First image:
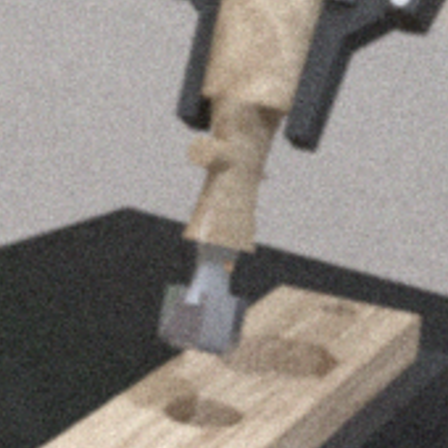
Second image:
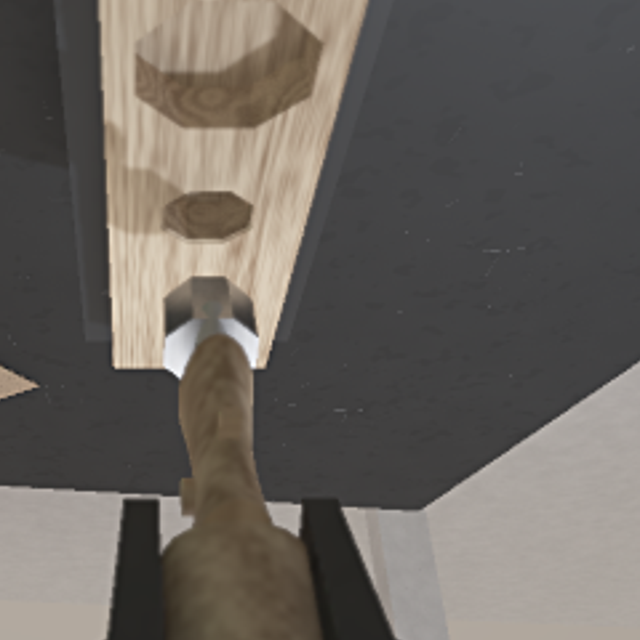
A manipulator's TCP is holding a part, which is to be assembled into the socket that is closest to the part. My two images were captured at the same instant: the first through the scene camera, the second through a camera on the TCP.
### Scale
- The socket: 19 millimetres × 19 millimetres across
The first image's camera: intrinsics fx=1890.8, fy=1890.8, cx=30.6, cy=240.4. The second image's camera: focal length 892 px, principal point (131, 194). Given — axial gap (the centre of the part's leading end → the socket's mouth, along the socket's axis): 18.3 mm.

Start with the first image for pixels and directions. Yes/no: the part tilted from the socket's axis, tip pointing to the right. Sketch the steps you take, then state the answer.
Tip at (196, 349)
50 mm back along its center line: (239, 149)
If it were straight, that would be at (211, 151)
The difference has a component of 28.0 px to the right
At about 4.18 px/mm, that's 28.0 / 4.18 = 6.7 mm
Its tail end leans asin(6.7 / 50) = 8° that way, so its tip points to the left
So: no

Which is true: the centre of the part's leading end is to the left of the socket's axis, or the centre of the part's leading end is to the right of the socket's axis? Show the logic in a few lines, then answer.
Tip at (196, 349), socket at (203, 411)
Gap along the axis ≈ 18.3 mm
Pushed straight in, it lands at (190, 418)
Its miss has a component of 12.3 px to the left
Scale that way ≈ 4.04 px/mm
Offset = 12.3 / 4.04 = 3.0 mm
So: left

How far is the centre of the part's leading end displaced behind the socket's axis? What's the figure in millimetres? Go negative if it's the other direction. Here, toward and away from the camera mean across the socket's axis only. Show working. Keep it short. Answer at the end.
The first image: tip at (196, 349), socket at (203, 411)
The second image: tip at (206, 304), socket at (207, 218)
Let g be the gap along the axis, d the offset away from the first image's camera, and s the offset to the right in the first image
s ≈ -3.0 mm
In the first image it looks 15.0 mm out along the axis: 0.92 g + 0.38 d = 15.0
In the second image it looks 18.3 mm out along the axis: 0.83 g - 0.54 d - 0.17 s = 18.3
Solving: g = 18.3 mm, d = -4.8 mm
So: -4.8

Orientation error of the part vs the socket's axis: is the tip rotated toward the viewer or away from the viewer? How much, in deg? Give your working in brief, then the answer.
If it were straight, the part would be seen about 69° from end-on
It's seen about 87° from end-on
Its tail end leans 87 - 69 = 18° away from the viewer, so its tip points toward the viewer
So: 18° toward

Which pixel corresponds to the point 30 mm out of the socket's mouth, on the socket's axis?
(212, 298)

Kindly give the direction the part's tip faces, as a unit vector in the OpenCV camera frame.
[-0.21, 0.98, 0.02]

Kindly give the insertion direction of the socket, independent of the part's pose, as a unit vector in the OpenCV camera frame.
[-0.05, 0.95, 0.31]

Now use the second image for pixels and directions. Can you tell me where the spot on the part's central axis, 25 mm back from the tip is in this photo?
(215, 393)

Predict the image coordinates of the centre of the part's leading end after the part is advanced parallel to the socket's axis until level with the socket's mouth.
(202, 233)

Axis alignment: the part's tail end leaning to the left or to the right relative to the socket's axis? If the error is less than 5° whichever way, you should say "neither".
neither

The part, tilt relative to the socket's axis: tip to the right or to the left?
left
